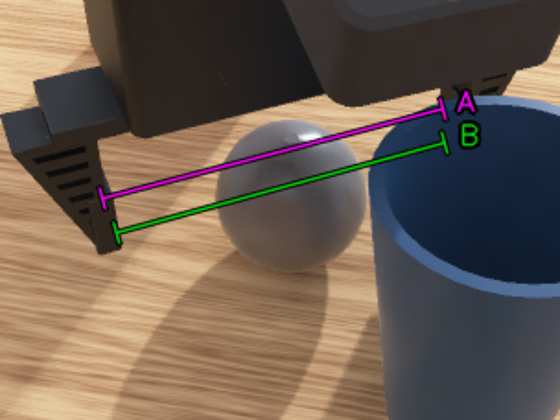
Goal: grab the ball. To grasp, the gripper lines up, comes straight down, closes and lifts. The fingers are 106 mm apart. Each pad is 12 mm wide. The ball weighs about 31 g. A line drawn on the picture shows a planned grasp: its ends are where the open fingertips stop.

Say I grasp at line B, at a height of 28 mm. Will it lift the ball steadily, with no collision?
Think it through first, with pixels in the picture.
Open fingertips: (116, 232) and (444, 142)
Way in: clear.
The fingers overlap it by 18 mm from their tips.
Width at the pads: 44 mm
Once gripped, the pads press on it about 10° from head-on.
Weight: about 31 g
Center of mass: (291, 196), 1 mm horizontally from the middle of where it's gripped
The pads can hold that.
Answer: Yes
